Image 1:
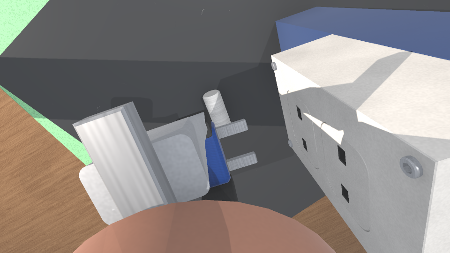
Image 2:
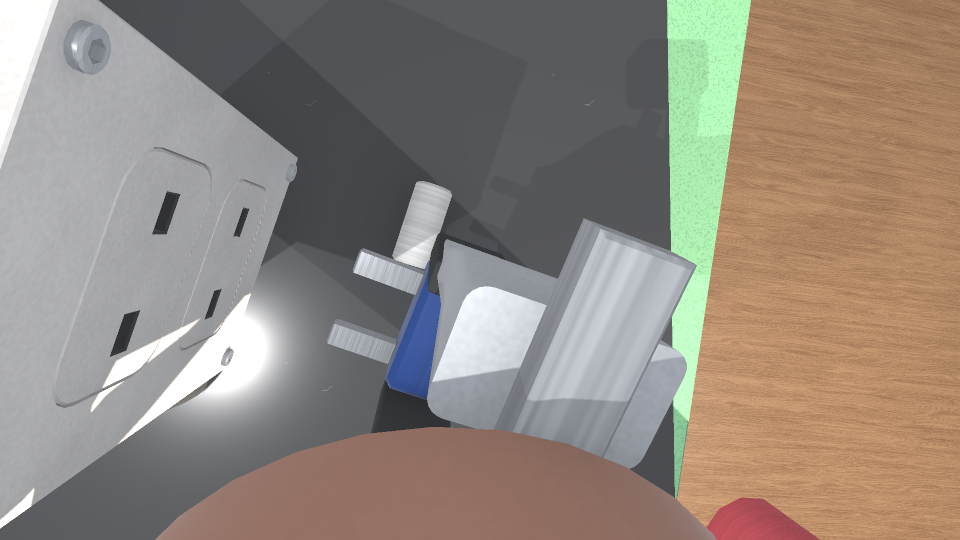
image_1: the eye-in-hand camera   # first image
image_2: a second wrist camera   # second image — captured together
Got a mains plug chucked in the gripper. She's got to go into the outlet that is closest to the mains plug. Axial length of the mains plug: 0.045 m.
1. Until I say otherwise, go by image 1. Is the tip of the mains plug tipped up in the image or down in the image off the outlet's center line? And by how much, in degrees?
1.6 degrees down
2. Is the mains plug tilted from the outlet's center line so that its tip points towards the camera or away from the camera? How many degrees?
0.6 degrees away
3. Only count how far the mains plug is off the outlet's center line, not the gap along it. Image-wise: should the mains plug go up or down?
Down
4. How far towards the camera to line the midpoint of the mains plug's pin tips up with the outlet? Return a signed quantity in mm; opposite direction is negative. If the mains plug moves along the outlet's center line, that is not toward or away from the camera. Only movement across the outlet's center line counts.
5.7
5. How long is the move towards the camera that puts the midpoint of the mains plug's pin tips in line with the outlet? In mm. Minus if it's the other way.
5.7
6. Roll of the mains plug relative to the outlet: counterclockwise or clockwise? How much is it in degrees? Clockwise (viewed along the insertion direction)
12.6 degrees counterclockwise
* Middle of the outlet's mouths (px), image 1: (302, 129)
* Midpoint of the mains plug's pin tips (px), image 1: (251, 140)
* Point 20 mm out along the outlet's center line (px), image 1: (269, 140)
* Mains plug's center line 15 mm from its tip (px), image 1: (227, 148)
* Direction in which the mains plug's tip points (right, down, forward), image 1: [0.95, -0.30, -0.01]
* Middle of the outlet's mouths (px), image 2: (227, 263)
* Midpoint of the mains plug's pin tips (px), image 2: (343, 295)
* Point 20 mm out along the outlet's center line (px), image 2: (304, 288)
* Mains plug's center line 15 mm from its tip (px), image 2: (395, 313)
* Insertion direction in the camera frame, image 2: [-0.93, -0.32, -0.16]
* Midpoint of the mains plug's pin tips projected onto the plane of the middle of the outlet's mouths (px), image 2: (236, 260)
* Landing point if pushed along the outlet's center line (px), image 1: (297, 124)
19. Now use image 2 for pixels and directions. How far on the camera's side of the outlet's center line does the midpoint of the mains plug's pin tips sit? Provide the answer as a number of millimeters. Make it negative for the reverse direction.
-6.5
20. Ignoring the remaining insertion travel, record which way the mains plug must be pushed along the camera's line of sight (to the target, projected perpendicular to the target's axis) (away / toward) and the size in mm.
Toward, 6.5 mm
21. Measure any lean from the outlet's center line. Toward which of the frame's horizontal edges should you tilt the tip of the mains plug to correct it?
Toward the bottom edge
